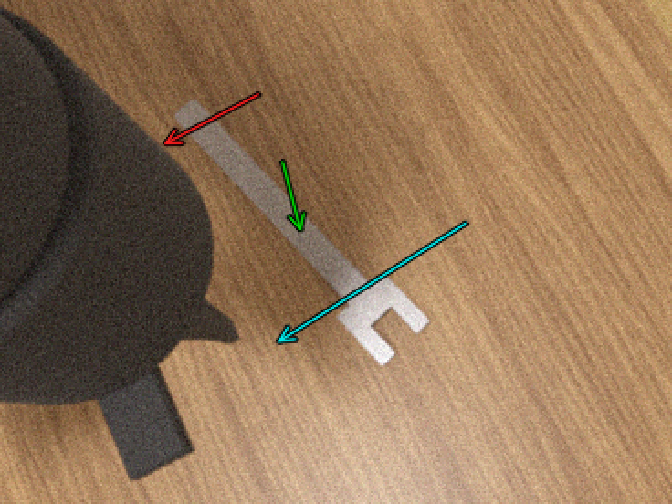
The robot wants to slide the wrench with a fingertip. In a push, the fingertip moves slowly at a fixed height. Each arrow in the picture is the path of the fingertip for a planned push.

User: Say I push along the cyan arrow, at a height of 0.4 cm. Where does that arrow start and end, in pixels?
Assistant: From (466, 223) to (279, 341)

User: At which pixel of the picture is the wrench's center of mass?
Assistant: (302, 233)

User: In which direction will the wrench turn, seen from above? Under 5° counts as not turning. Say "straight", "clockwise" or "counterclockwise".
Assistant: clockwise
